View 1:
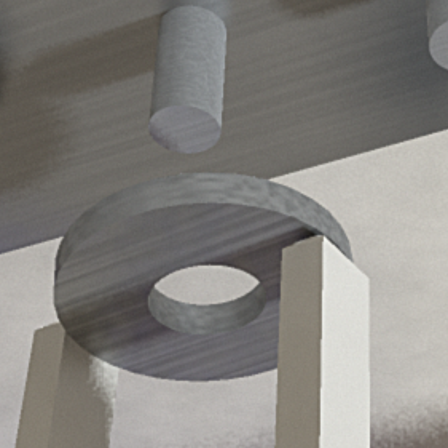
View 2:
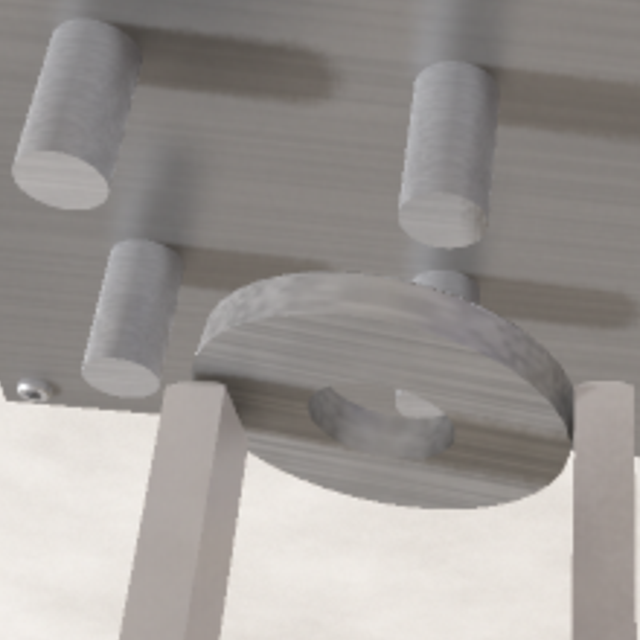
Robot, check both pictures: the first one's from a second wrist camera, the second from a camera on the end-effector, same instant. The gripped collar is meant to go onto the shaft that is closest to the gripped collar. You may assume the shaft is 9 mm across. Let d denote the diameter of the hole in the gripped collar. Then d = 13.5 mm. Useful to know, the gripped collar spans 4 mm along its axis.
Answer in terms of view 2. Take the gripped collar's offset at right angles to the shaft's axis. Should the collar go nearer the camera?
No
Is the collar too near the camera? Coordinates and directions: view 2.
Yes
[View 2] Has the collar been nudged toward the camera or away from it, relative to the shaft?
Toward it
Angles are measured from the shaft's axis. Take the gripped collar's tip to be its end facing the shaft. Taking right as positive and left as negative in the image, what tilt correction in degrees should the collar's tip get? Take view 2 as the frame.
-6°
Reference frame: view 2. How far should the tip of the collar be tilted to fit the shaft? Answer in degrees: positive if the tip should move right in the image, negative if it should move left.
-6°
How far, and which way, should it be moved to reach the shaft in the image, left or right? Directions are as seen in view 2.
3.0 mm right
